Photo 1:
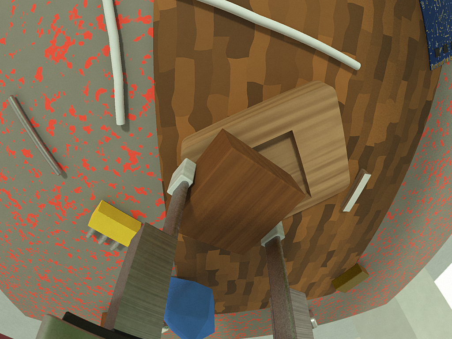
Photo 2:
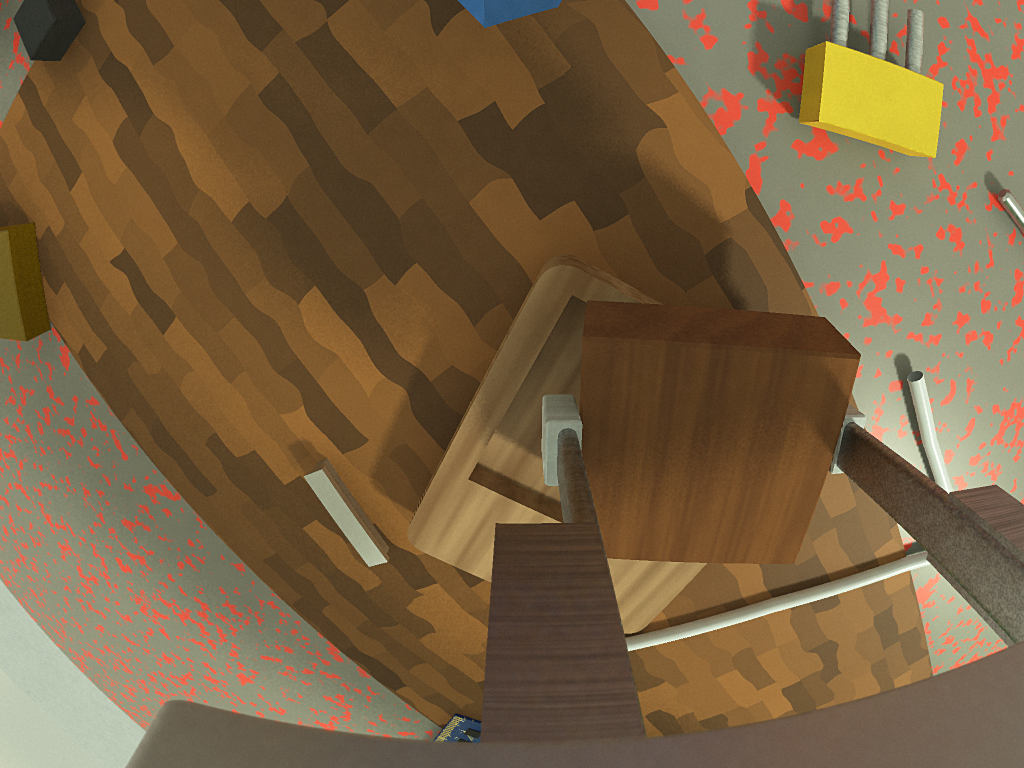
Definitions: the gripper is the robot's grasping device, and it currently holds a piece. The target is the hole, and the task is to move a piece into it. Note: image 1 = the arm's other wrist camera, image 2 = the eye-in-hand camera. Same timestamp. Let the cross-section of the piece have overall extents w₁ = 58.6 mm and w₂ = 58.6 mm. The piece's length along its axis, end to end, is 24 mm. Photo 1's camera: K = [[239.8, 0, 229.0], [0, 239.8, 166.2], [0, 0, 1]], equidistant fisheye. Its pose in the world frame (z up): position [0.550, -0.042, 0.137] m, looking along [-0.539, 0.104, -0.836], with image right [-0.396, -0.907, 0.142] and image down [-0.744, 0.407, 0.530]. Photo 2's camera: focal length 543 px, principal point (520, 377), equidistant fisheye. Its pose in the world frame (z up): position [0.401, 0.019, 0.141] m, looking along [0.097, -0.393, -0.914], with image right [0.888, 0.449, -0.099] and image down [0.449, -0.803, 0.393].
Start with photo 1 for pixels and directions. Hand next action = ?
Tilt the piece's rear end 4° left, pivoting on its leading end. Turn it 27° clockwise, as seen from its rear end. Shift the piece 20 mm right and 10 mm away from the camera. Then slide it straight in.
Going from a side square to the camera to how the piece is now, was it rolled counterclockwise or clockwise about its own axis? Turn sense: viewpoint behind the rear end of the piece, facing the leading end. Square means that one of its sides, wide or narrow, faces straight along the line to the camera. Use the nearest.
Counterclockwise
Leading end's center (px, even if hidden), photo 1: (229, 187)
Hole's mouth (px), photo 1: (262, 186)
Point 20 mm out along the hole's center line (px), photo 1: (270, 206)
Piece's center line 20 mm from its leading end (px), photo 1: (237, 208)
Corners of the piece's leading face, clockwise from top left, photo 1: (222, 129), (288, 174), (234, 230), (167, 200)
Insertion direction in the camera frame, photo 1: [-0.14, -0.53, 0.84]
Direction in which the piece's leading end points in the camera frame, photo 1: [-0.22, -0.52, 0.83]
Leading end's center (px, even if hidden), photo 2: (695, 415)
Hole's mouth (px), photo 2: (616, 445)
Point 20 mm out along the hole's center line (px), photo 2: (620, 487)
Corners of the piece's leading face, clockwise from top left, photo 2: (590, 302), (820, 318), (773, 505), (580, 496)
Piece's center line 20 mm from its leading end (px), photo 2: (706, 459)
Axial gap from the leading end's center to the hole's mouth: 3 mm
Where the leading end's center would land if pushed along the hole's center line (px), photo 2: (693, 409)
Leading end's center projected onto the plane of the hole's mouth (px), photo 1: (228, 184)
